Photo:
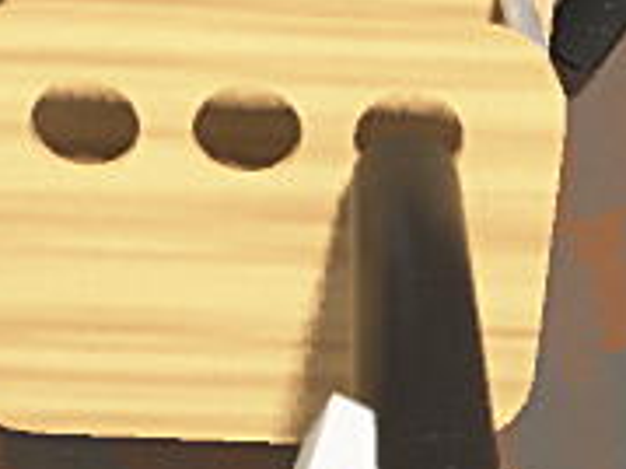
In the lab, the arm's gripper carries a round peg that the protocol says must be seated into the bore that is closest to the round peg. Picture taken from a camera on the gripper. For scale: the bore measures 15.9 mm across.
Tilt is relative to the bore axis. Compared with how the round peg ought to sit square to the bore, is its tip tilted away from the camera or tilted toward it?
Away from the camera

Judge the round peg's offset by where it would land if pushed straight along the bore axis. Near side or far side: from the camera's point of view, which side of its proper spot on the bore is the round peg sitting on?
Far side

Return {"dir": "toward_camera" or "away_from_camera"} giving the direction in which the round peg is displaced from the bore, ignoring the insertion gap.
{"dir": "away_from_camera"}

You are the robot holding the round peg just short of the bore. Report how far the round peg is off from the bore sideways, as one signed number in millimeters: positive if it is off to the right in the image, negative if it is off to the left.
-1.1 mm
